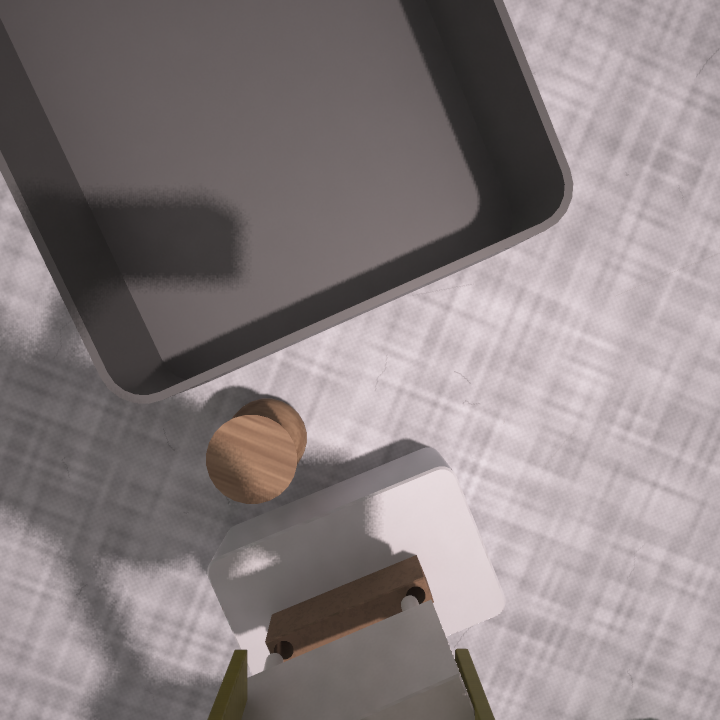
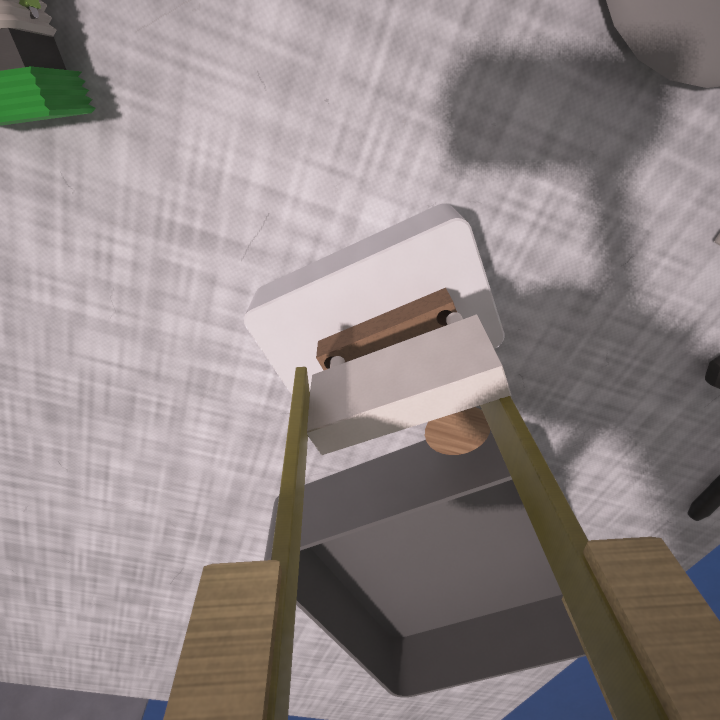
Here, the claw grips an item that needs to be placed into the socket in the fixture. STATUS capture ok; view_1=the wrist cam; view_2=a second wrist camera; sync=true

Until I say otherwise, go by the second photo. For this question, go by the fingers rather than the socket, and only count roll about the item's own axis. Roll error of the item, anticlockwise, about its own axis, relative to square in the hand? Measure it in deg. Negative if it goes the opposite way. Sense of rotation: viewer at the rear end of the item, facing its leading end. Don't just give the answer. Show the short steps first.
Across its leading end, its midline runs from (331, 363) to (461, 315)
Square in the fingers, that would run from (324, 342) to (463, 338)
So it's rolled about 22° anticlockwise
=> 22
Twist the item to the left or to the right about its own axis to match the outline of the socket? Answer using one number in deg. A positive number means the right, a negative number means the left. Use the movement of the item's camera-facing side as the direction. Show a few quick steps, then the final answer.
Across its leading end, its midline runs from (331, 363) to (461, 315)
Matched to the socket, that would run from (331, 364) to (460, 314)
So it's rolled about 1° to the right
=> -1
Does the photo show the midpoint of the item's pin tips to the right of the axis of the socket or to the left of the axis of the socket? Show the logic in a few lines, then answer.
Leading end at (393, 340), socket at (387, 341)
Gap along the axis ≈ 1.9 mm
Pushed straight in, it lands at (393, 337)
Its miss has a component of 6.8 px to the right
Scale that way ≈ 2.8 px/mm
Offset = 6.8 / 2.8 = 2.4 mm
=> Right
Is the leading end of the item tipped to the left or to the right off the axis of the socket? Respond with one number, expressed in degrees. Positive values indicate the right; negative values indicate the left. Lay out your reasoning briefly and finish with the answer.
Leading end at (393, 340)
30 mm back along its center line: (402, 395)
If it were straight, that would be at (404, 390)
The difference has a component of 2.8 px to the left
At about 3.42 px/mm, that's 2.8 / 3.42 = 0.8 mm
Its rear end leans asin(0.8 / 30) = 2° that way, so its leading end points to the right
=> 2
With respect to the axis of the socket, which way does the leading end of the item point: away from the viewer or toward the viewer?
Toward
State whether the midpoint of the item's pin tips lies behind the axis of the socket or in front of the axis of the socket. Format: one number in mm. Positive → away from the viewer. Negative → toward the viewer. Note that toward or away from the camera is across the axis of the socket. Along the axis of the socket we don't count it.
-0.9
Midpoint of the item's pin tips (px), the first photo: (342, 631)
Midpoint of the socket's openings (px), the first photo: (349, 623)
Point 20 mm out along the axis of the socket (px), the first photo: (350, 676)
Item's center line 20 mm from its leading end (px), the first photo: (343, 683)
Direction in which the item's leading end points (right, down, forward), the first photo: [-0.05, 0.00, 1.00]
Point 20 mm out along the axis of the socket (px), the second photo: (392, 372)
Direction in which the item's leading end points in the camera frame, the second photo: [0.00, -0.56, 0.83]
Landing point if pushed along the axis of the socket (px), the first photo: (342, 627)
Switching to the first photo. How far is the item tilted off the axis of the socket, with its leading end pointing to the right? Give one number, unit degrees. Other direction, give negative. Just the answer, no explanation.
-1
